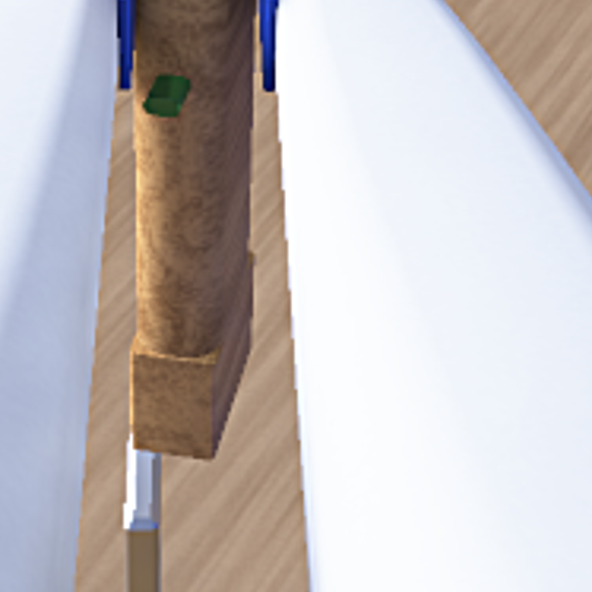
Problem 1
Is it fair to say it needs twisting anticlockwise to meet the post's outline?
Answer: Yes
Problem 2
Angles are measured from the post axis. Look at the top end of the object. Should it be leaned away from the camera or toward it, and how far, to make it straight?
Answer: Toward the camera, 5 degrees
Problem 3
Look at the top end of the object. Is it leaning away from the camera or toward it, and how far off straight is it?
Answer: Away from the camera, 5 degrees
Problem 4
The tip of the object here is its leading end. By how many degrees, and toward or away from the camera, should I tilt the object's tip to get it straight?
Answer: 5 degrees, away from the camera.
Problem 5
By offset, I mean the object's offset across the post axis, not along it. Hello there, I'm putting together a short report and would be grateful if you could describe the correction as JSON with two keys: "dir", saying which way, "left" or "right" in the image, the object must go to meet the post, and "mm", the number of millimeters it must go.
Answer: {"dir": "left", "mm": 5.6}
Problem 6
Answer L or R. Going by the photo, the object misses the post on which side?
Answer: R
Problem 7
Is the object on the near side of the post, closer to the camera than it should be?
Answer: No
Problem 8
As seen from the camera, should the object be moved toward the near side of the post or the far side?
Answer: near
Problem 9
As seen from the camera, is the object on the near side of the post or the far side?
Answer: far
